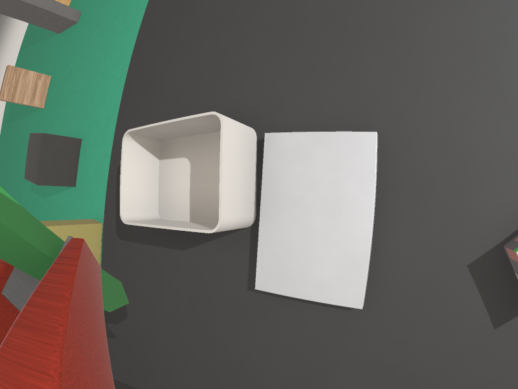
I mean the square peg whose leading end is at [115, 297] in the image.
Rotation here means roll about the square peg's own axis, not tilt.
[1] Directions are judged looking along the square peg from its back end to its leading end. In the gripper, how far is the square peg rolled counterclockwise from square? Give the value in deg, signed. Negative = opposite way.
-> 30
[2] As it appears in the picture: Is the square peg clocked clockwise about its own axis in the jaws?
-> no
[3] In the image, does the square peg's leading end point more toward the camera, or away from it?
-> away
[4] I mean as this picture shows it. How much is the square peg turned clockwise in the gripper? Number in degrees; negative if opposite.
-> -30
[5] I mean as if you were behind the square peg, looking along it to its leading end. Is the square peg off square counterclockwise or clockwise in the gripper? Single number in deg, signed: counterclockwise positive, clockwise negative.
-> 30
